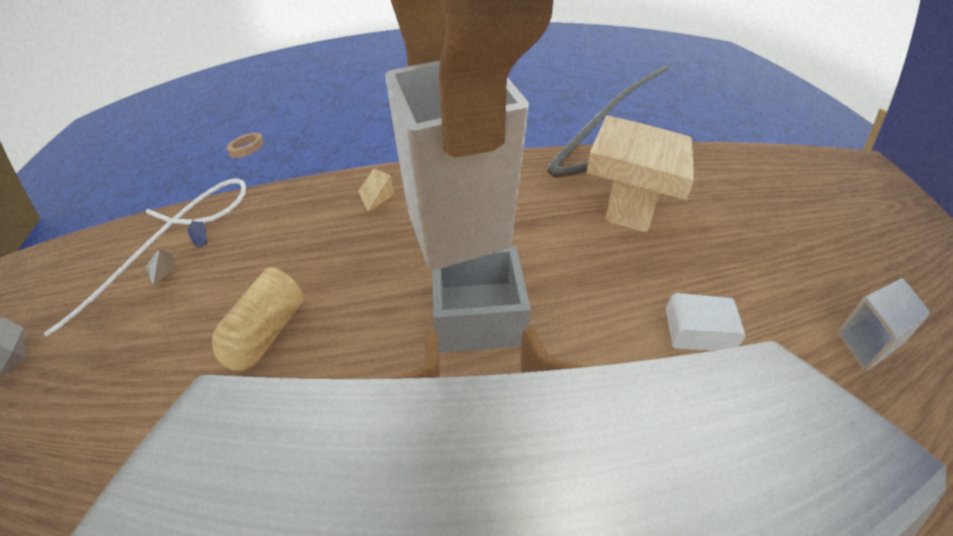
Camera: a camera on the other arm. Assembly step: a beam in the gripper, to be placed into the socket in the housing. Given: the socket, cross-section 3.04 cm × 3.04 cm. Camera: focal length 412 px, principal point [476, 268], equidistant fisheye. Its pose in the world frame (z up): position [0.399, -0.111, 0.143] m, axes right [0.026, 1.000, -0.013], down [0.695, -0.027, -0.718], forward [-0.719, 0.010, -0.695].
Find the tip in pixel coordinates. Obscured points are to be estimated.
[458, 226]
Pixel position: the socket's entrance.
[478, 278]
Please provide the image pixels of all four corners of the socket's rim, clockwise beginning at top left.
[440, 256], [509, 251], [521, 304], [441, 310]
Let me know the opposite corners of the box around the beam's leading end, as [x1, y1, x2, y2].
[406, 187, 513, 272]
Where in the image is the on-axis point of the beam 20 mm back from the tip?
[456, 186]
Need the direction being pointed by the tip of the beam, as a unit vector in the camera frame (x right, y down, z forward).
[-0.01, 0.55, 0.84]
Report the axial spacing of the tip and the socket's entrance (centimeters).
2.96
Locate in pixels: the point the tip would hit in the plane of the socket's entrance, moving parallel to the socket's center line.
[461, 284]
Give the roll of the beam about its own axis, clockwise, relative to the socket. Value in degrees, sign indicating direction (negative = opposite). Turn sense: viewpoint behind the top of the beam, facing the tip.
-15
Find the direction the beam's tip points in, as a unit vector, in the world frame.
[-0.22, -0.01, -0.98]
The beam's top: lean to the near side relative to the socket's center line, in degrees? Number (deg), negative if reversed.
13
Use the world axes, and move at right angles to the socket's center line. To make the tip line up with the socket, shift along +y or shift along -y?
+y
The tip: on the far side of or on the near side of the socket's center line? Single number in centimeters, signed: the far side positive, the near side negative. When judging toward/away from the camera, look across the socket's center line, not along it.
-0.26
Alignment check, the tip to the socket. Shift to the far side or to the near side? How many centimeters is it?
0.26 cm to the far side
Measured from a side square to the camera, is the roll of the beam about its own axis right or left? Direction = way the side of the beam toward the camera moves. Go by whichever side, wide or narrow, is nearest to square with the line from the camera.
Right
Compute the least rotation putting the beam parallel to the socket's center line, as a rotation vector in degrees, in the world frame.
[1, -13, 0]
